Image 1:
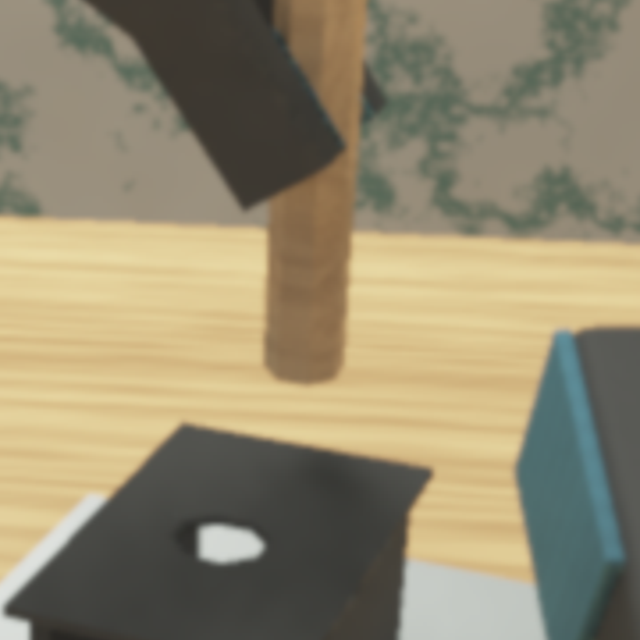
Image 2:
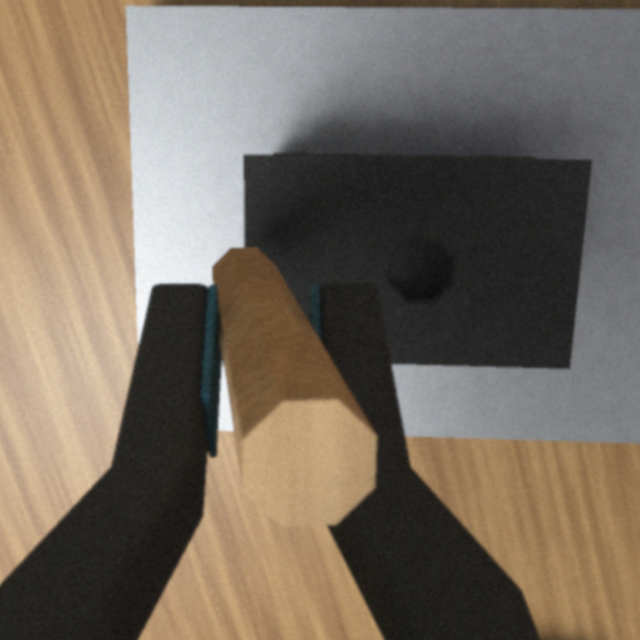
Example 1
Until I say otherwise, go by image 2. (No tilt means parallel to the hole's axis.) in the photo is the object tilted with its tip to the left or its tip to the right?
left

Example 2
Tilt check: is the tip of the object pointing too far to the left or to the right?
left

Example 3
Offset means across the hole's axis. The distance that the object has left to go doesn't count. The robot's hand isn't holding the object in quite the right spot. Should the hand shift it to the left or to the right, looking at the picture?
It should shift it to the right.

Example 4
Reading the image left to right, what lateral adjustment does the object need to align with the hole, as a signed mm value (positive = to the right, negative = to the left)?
+32.0 mm

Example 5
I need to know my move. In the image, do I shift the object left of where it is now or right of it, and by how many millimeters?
Right of it, 32.0 mm

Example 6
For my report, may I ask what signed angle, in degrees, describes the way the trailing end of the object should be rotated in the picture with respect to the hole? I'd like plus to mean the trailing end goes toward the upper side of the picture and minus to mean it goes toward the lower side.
-2°

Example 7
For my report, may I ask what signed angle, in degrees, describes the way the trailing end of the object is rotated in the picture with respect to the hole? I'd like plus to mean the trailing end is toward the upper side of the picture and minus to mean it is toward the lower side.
+2°

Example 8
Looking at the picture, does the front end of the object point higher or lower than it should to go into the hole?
lower

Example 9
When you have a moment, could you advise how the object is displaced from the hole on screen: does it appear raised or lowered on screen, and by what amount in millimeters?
Raised, 1.0 mm

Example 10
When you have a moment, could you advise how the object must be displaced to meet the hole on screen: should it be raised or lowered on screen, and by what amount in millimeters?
Lowered, 1.0 mm

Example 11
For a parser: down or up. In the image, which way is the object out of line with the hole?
up
